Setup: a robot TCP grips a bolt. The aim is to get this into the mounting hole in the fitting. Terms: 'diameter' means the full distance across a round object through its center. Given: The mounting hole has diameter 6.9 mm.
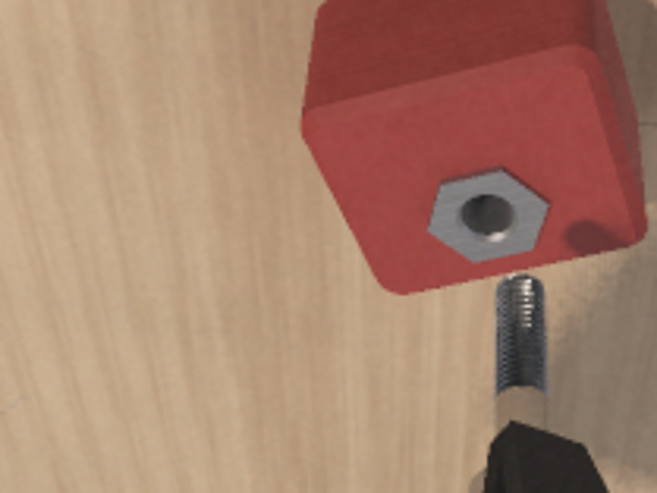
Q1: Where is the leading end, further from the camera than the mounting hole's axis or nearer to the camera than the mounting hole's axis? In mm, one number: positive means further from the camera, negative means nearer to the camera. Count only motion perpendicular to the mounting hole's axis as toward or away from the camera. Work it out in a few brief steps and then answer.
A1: Leading end at (520, 289), mounting hole at (487, 218)
Gap along the axis ≈ 17.1 mm
Pushed straight in, it lands at (519, 192)
Its miss has a component of 26.3 px nearer to the camera
Scale that way ≈ 5.94 px/mm
Offset = 26.3 / 5.94 = 4.4 mm
=> -4.4

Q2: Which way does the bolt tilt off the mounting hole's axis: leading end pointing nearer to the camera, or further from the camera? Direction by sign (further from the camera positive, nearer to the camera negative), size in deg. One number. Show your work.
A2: If it were straight, the bolt would be seen about 45° from end-on
It's seen about 46° from end-on
Its tail end leans 46 - 45 = 1° further from the camera, so its leading end points nearer to the camera
=> -1

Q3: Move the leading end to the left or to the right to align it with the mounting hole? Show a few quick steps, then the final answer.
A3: Leading end at (520, 289), mounting hole at (487, 218)
Gap along the axis ≈ 17.1 mm
Pushed straight in, it lands at (519, 192)
Its miss has a component of 31.3 px to the right
Scale that way ≈ 7.88 px/mm
Offset = 31.3 / 7.88 = 4.0 mm
=> left
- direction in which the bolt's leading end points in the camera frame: [0.00, -0.78, 0.62]
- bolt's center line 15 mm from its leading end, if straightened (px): (521, 386)
